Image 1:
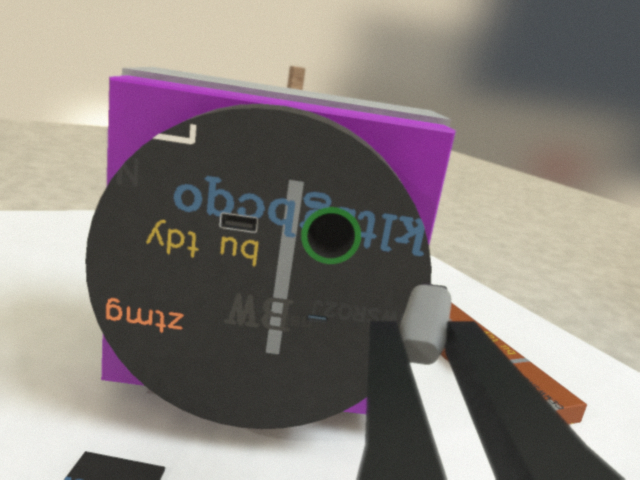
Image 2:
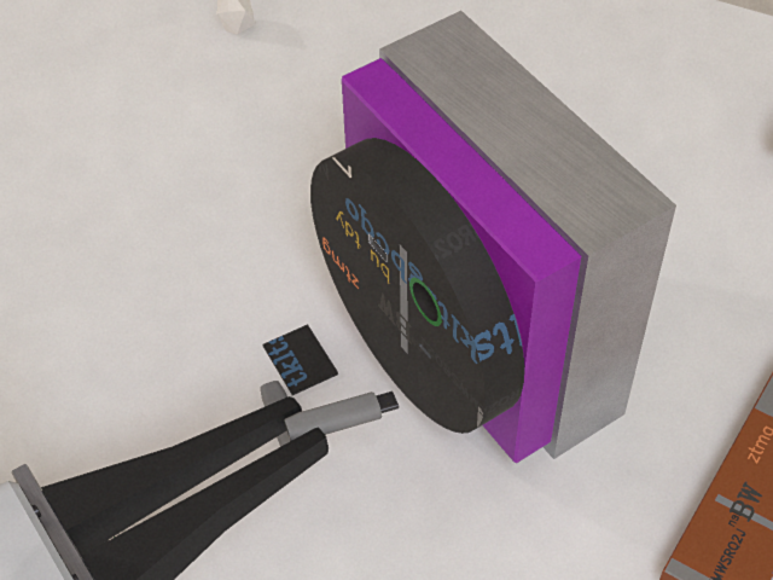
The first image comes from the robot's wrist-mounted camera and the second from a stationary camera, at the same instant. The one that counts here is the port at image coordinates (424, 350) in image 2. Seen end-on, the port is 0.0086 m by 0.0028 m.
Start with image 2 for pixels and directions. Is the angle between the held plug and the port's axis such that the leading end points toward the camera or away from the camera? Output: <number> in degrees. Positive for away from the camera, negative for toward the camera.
-9
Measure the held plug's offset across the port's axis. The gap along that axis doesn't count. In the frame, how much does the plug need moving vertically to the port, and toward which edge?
10.7 mm, toward the top edge
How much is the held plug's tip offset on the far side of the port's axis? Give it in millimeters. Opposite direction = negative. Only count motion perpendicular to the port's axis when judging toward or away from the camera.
-43.0
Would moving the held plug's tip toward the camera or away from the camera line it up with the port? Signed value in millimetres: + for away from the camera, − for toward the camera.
43.0
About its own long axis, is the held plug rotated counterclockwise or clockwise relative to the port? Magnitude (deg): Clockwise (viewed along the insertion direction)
9° counterclockwise
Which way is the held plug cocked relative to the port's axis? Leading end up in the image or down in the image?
Down
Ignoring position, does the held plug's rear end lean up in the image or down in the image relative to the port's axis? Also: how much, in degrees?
14° up
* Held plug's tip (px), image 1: (433, 287)
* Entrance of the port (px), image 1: (317, 318)
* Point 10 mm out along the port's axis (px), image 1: (317, 331)
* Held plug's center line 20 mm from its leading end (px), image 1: (426, 315)
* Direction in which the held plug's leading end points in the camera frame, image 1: [0.28, -0.27, 0.92]
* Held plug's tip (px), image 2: (395, 399)
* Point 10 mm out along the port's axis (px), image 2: (404, 362)
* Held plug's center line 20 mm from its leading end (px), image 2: (343, 414)
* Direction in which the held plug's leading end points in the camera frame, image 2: [0.95, -0.26, 0.17]
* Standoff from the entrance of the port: 34.5 mm
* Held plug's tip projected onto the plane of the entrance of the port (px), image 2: (471, 355)
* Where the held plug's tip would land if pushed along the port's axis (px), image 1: (414, 249)
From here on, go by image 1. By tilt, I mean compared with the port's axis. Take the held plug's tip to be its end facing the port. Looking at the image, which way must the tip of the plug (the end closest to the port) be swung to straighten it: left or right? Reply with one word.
left
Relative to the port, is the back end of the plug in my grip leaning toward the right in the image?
No
